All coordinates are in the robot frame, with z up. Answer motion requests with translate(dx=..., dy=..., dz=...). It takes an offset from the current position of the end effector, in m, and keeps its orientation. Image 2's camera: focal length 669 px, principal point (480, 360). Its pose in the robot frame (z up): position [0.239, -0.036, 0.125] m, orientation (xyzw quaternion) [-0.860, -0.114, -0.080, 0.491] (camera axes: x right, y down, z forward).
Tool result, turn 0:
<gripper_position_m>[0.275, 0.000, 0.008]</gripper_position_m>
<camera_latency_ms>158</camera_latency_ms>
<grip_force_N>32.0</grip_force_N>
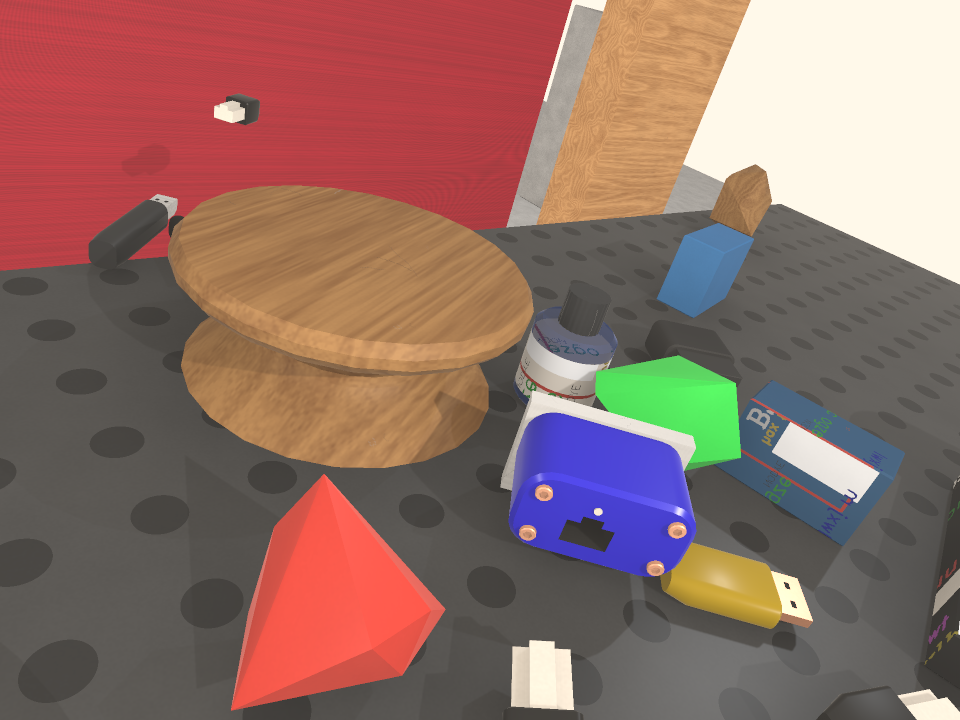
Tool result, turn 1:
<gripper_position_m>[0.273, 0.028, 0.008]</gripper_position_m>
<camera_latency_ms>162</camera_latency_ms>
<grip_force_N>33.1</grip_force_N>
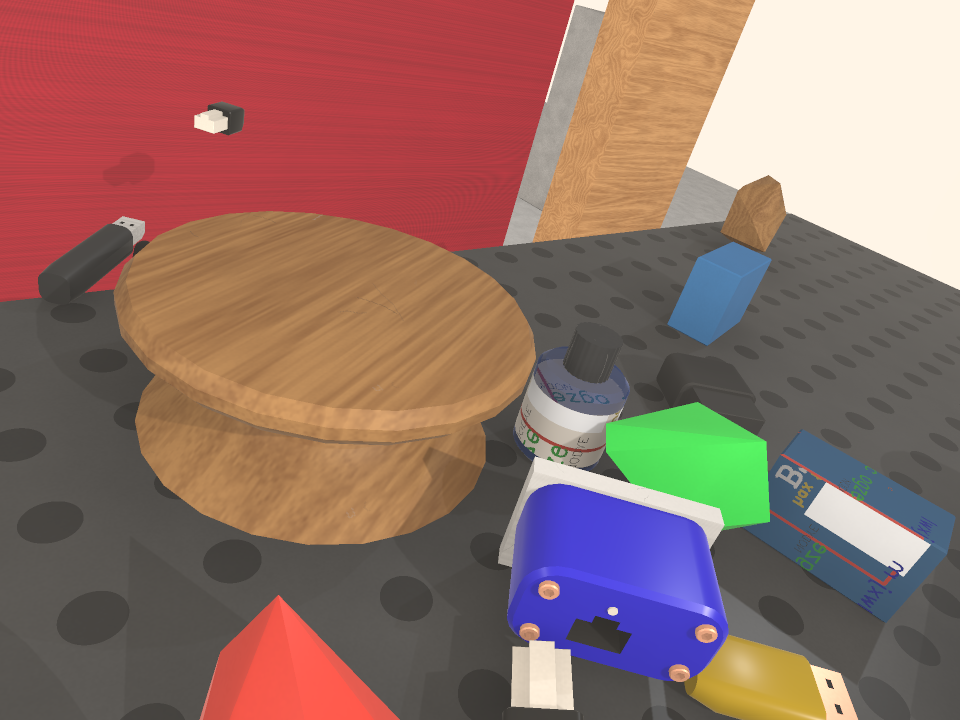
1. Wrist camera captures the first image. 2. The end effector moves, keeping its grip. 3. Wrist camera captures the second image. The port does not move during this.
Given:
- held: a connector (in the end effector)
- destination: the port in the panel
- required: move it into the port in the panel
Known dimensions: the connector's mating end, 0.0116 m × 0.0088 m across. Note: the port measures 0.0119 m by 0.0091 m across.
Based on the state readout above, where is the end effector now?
[0.273, 0.028, 0.008]
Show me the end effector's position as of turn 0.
[0.275, 0.000, 0.008]
